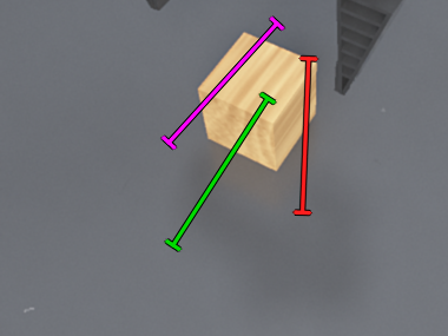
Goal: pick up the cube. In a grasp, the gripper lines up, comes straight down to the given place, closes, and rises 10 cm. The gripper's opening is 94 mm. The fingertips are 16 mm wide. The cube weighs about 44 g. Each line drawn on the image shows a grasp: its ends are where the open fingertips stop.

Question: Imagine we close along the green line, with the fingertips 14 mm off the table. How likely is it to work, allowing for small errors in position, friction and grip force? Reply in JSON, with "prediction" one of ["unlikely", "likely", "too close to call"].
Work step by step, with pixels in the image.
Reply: Open fingertips: [173, 245] and [267, 98]
Way in: a finger hits the cube at [252, 57].
Answer: {"prediction": "unlikely"}
